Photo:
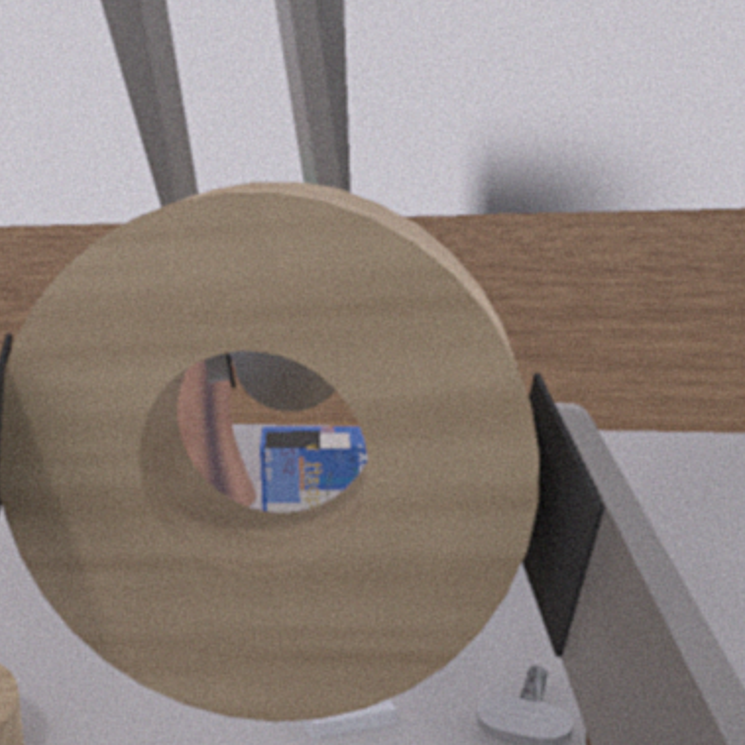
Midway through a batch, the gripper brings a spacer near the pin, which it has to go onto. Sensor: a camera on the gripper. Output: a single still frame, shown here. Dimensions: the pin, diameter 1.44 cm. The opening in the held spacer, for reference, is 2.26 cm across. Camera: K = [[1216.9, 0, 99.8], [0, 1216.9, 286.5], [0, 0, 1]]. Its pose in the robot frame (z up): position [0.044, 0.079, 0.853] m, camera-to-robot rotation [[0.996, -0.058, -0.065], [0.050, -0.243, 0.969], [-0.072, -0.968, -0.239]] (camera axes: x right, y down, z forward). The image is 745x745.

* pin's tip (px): (290, 356)
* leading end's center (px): (275, 416)
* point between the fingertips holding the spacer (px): (261, 422)
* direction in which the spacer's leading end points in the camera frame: [0.26, -0.14, 0.96]
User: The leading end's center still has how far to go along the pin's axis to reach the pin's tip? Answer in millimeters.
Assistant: Unclear when looking along the axis: roughly 9 to 25 mm. A side view would settle it.
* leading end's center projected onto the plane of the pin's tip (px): (265, 388)
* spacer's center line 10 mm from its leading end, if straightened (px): (283, 438)
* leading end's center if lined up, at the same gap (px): (303, 380)
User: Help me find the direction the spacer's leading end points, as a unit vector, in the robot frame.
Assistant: [0.20, 0.97, -0.12]
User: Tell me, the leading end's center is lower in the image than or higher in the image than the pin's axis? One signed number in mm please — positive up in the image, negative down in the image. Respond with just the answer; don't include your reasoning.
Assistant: -4
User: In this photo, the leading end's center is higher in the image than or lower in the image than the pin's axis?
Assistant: lower
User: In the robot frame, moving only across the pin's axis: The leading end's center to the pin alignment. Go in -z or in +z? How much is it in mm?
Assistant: 4 mm +z
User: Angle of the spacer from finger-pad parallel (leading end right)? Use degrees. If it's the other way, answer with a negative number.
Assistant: 12
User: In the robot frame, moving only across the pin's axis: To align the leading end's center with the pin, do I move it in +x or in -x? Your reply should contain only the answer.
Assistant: +x
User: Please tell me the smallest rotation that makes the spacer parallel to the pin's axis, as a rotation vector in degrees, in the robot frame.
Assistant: [0, 1, 12]
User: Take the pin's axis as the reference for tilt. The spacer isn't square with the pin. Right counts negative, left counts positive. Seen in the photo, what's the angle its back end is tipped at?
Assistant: 12°
